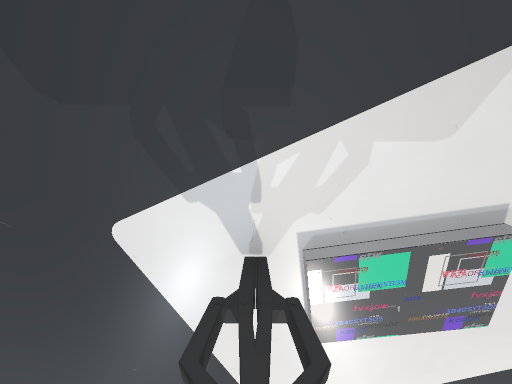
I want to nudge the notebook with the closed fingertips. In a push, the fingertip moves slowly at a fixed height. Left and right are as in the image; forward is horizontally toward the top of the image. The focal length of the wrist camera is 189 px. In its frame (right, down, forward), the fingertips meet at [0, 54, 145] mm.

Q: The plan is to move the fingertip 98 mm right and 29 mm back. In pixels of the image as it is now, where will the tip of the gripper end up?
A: [374, 290]

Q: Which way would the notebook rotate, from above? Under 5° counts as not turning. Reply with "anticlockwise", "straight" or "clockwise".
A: straight

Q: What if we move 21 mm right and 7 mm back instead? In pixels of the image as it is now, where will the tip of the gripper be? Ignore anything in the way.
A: [282, 269]
